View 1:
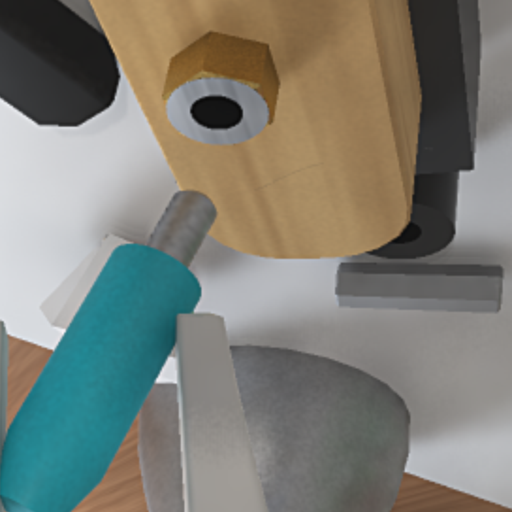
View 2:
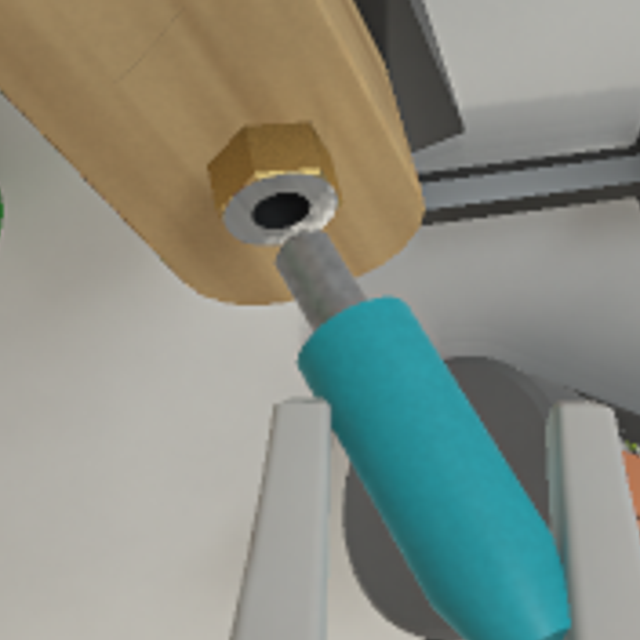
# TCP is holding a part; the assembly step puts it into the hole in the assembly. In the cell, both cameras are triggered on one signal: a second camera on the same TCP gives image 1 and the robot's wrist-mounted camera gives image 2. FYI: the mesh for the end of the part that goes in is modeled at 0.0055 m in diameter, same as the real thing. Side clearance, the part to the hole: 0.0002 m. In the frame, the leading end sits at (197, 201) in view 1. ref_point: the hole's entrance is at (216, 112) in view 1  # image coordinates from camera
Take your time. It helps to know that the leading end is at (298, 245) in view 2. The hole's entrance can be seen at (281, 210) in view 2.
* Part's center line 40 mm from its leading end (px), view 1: (29, 497)
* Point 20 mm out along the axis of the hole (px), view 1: (186, 261)
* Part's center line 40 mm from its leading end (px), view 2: (526, 629)
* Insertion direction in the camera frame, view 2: [-0.17, -0.88, 0.45]
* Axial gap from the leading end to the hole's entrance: 8.3 mm
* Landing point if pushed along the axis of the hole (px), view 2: (282, 173)
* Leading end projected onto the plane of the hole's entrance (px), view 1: (209, 143)

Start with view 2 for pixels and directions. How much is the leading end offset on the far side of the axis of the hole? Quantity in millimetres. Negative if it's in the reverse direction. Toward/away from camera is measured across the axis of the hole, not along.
-5.6

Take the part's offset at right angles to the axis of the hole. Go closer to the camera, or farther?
Farther.

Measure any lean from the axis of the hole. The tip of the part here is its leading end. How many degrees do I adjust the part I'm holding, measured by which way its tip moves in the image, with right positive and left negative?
15°

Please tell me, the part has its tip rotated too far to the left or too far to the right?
Too far to the left.

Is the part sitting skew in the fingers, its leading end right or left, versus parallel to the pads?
Left
